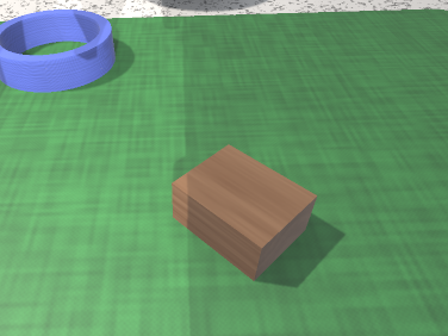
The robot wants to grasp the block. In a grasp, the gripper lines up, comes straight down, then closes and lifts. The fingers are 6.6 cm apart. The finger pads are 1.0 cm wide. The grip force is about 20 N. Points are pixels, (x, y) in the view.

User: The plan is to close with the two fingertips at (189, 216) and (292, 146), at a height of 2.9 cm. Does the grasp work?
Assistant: No
